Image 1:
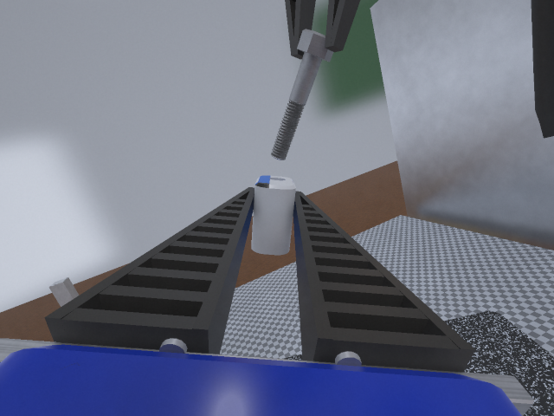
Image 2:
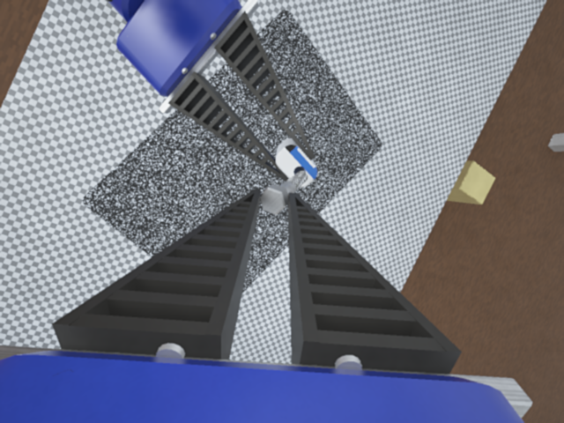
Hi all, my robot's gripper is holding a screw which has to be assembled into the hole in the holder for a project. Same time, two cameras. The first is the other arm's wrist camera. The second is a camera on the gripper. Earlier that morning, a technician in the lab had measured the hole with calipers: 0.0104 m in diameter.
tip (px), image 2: (302, 176)
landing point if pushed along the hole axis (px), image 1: (276, 178)
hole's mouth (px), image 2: (299, 171)
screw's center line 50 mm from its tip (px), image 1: (309, 68)
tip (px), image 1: (277, 157)

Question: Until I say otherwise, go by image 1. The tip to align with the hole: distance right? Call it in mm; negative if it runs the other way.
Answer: 1
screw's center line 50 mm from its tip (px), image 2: (280, 194)
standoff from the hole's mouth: 13 mm
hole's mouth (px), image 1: (277, 179)

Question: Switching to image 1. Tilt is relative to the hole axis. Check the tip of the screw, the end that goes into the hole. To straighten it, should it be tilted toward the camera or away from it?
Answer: Toward the camera

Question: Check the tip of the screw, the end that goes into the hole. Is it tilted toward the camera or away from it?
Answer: Away from it
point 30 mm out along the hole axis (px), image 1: (281, 128)
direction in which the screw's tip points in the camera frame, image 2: [0.35, -0.37, 0.86]
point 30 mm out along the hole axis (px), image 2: (301, 182)
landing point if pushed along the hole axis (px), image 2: (301, 172)

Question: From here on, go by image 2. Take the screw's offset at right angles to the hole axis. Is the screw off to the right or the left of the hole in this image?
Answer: The right
